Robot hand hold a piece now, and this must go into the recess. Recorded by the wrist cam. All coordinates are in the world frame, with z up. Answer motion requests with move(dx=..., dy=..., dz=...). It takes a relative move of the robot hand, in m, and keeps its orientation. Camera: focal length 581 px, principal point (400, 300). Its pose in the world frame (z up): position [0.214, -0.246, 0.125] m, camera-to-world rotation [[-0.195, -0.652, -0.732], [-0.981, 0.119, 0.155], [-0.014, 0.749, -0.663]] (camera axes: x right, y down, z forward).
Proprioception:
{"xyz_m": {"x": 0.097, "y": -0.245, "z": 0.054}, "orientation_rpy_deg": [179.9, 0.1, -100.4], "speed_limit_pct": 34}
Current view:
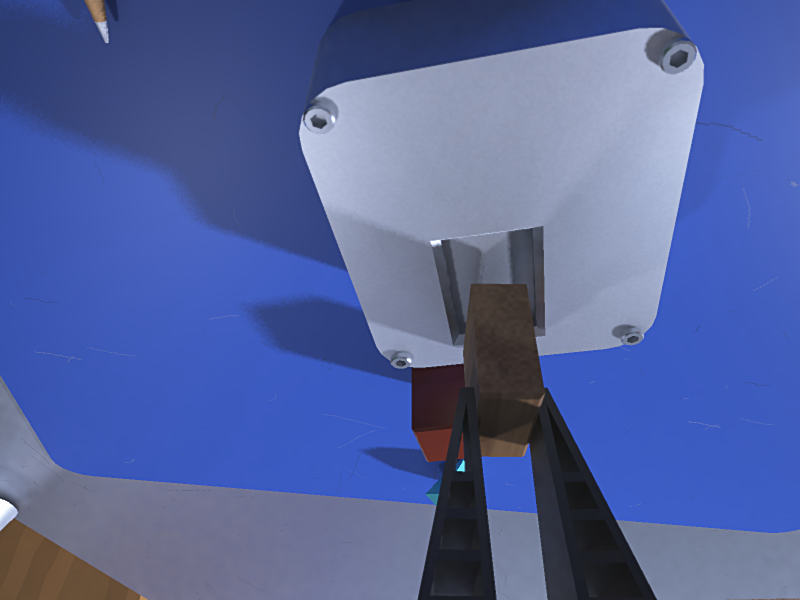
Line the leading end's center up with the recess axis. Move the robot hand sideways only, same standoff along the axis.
move(dx=0.009, dy=-0.001, dz=0.000)
